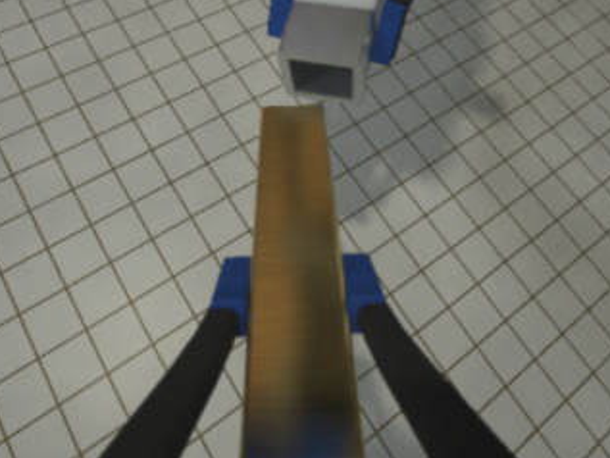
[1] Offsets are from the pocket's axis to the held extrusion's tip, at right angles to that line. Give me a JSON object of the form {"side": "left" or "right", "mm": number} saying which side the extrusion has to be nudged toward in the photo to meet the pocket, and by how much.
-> {"side": "right", "mm": 5}

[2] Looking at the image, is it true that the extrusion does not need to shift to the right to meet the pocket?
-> No

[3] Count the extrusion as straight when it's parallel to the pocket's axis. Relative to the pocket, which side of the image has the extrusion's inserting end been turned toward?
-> Left

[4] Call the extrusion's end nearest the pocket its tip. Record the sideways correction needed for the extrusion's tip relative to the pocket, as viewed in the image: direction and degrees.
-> Right, 10°

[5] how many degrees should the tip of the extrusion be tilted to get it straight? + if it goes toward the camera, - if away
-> +32°

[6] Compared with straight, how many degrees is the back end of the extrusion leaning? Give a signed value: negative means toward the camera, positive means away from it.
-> -32°
